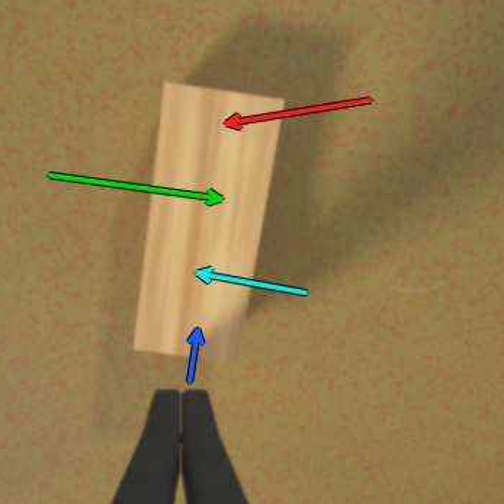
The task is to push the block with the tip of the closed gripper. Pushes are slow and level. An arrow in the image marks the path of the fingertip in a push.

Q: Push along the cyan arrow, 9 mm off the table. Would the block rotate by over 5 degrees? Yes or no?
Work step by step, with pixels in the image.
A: The push goes from (305, 292) to (198, 273).
In the image, it goes mostly left.
The center of mass is at (201, 227).
The push's line passes below the center of mass.
Pushing left, below the center of mass, turns it clockwise.
Answer: Yes
